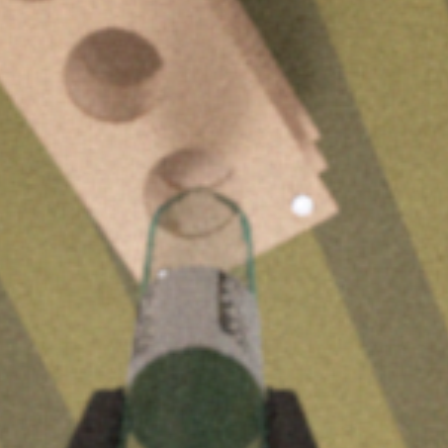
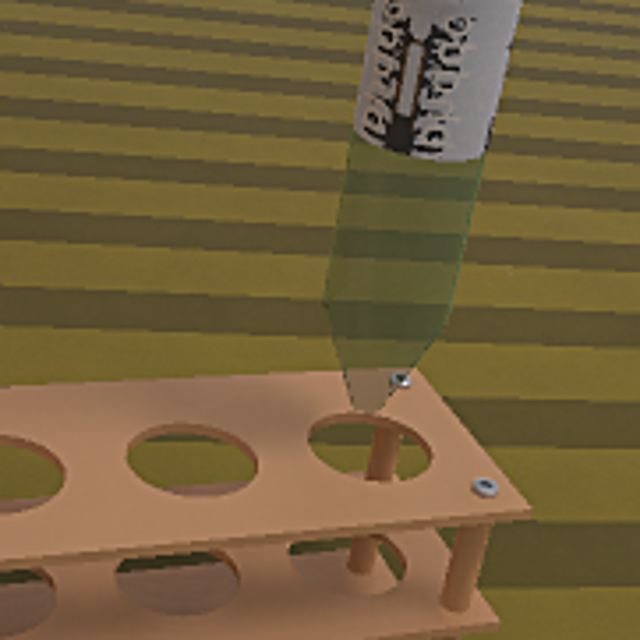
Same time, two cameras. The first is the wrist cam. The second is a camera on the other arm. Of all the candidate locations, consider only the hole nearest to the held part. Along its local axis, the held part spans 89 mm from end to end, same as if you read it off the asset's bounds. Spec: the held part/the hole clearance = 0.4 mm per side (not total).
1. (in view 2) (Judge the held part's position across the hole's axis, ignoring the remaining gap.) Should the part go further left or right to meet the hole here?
right

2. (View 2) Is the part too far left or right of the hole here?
left

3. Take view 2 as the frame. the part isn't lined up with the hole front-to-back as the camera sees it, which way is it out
back, away from the camera

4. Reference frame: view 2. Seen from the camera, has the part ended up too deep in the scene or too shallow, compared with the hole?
Too deep

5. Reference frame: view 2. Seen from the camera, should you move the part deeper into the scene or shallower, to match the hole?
Shallower
